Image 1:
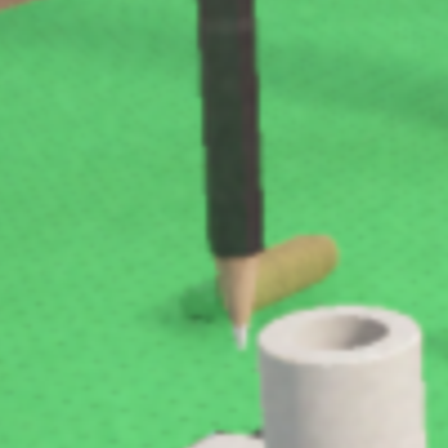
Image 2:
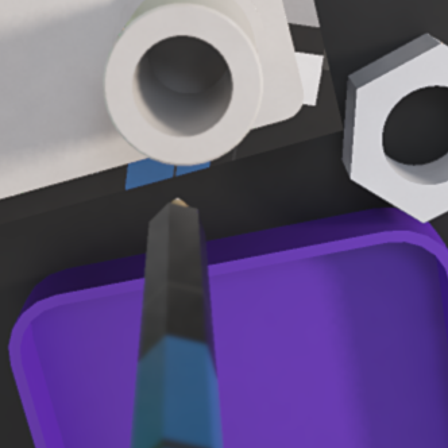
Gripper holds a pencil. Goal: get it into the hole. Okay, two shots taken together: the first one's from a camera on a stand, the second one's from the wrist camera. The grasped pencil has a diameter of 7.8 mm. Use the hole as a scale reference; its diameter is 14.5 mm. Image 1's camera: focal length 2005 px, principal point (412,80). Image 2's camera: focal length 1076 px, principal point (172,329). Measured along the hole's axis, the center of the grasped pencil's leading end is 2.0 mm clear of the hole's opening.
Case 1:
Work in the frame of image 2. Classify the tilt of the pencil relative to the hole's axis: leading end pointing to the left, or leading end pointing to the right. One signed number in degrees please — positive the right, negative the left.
-2
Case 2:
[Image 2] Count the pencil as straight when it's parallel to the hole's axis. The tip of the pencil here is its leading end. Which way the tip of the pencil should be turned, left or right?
It should be turned to the right.
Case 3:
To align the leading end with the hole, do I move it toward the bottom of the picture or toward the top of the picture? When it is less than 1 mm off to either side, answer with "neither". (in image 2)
up
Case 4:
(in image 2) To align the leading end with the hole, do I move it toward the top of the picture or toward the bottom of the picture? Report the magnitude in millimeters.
16.3 mm up
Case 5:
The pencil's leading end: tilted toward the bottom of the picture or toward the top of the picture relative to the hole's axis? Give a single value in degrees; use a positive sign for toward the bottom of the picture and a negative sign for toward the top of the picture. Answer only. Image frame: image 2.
0
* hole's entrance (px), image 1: (338,332)
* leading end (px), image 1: (240,348)
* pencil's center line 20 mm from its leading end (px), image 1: (234,209)
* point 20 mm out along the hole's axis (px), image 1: (331,197)
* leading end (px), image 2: (177,201)
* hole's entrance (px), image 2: (182,87)
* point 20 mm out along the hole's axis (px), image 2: (177,114)
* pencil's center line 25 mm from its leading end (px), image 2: (177,254)
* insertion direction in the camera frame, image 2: [0.04, -0.38, 0.92]
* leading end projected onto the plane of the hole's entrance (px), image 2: (177,197)
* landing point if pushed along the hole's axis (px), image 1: (241,361)
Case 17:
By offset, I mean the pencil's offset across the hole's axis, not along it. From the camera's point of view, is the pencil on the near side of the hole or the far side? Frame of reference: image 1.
The near side.
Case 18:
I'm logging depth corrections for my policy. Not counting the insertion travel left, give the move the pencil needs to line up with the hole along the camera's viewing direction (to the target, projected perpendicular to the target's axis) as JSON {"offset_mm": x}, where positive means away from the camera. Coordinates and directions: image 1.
{"offset_mm": 9.0}
